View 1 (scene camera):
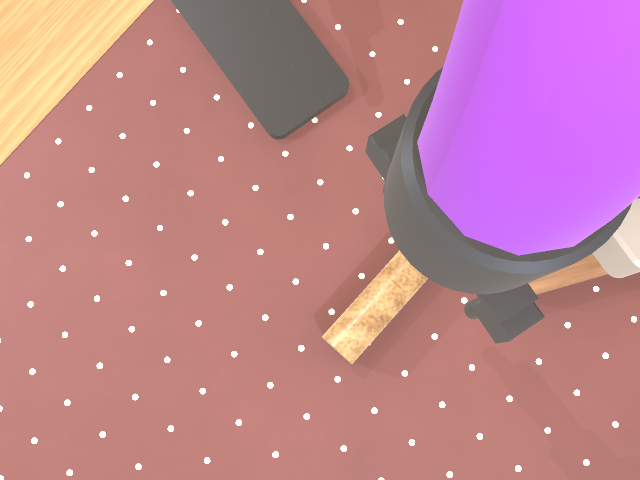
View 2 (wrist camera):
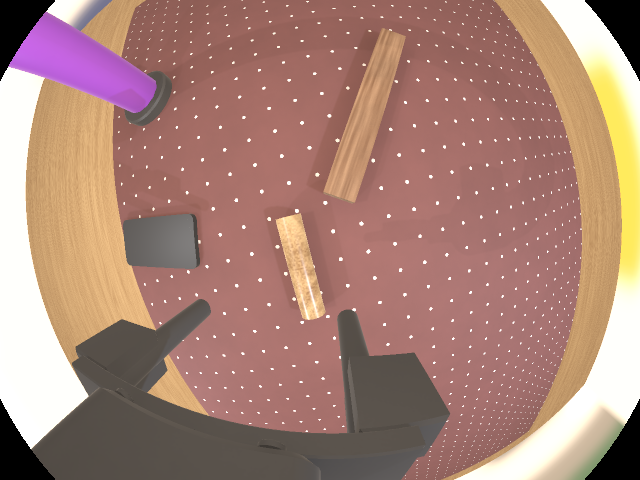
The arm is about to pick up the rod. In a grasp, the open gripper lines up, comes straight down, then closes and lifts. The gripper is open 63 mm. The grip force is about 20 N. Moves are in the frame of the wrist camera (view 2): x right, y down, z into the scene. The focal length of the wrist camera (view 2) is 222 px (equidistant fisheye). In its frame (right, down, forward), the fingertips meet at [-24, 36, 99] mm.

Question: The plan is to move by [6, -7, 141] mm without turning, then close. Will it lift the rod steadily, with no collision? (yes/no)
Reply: yes

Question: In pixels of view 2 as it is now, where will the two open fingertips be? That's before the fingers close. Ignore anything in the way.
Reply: [275, 265] and [332, 267]

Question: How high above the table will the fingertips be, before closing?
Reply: 8 mm

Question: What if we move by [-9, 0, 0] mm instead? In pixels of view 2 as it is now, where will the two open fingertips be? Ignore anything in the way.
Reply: [196, 307] and [317, 319]

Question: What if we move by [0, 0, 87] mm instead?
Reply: [256, 280] and [329, 283]

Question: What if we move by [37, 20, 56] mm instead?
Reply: [294, 315] and [380, 316]

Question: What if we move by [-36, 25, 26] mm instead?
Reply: [186, 327] and [273, 341]

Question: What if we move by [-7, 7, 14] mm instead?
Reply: [212, 312] and [320, 321]

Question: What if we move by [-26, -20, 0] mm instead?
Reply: [168, 267] and [280, 275]

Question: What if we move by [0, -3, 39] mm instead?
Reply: [236, 288] and [332, 293]
